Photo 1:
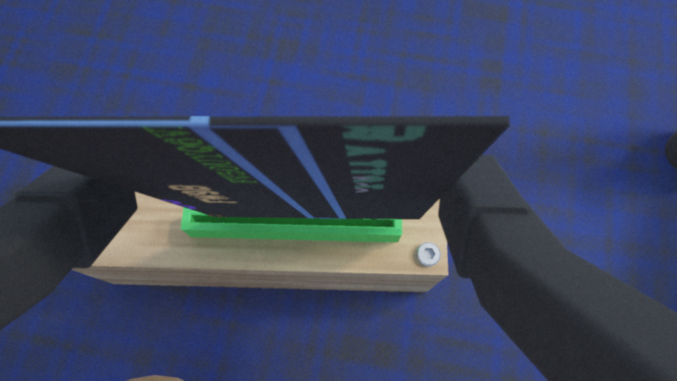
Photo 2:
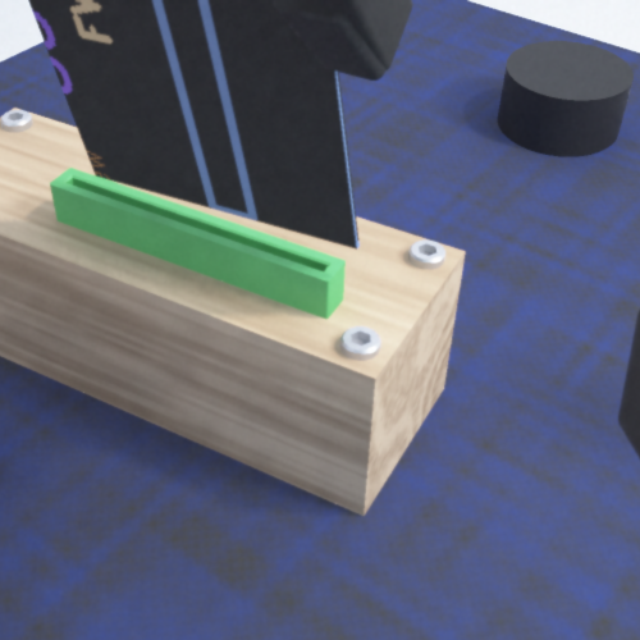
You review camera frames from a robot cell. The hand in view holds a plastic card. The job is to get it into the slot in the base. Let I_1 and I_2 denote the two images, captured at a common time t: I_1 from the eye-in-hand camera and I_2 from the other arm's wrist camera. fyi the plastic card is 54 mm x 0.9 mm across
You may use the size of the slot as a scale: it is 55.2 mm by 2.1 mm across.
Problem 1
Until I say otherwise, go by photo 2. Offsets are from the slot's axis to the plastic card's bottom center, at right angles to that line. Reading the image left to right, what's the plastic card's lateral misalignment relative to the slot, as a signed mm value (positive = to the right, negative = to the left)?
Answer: +5.3 mm

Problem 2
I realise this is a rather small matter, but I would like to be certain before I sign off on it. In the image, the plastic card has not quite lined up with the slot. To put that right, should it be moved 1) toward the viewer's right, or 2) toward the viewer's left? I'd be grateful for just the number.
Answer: 2

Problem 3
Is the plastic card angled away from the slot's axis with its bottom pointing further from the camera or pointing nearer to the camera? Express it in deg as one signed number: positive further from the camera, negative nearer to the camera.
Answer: 6

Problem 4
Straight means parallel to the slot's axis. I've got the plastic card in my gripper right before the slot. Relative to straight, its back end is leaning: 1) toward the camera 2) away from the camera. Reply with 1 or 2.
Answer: 1

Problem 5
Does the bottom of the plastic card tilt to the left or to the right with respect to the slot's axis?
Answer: Right

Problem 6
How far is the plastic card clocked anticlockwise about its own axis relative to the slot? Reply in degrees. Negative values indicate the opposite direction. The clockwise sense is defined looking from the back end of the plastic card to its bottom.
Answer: 0

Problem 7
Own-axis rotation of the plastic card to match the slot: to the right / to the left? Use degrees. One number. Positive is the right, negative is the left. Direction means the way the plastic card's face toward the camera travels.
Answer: 0

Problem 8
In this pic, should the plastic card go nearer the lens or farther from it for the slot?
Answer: Farther
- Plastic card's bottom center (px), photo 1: [315, 216]
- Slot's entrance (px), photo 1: [291, 220]
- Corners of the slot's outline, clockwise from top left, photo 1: [191, 214], [392, 219], [392, 226], [190, 221]
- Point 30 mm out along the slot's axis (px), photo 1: [279, 183]
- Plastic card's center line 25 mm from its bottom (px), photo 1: [301, 204]
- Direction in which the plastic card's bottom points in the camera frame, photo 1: [0.07, 0.15, 0.99]
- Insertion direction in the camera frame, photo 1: [0.00, 0.32, 0.95]
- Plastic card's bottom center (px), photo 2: [219, 209]
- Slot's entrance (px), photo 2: [190, 220]
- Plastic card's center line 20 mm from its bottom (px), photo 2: [194, 115]
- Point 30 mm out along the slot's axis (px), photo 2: [176, 64]
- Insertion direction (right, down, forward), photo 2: [0.00, 0.72, 0.70]
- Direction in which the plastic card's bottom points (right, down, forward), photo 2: [0.15, 0.62, 0.77]
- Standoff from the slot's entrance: 4.6 mm
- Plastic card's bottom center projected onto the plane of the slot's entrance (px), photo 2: [220, 231]
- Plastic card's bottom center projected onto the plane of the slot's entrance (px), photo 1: [316, 221]

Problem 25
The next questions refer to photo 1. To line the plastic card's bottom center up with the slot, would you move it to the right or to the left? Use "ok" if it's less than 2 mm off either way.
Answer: Left

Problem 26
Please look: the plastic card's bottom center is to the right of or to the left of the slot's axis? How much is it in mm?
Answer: 6.3 mm right

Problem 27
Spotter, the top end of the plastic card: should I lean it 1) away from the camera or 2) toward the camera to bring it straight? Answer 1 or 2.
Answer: 1

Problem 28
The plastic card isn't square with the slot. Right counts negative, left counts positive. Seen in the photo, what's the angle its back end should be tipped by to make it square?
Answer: -6°

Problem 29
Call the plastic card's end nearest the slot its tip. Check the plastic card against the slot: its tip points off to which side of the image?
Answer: Right
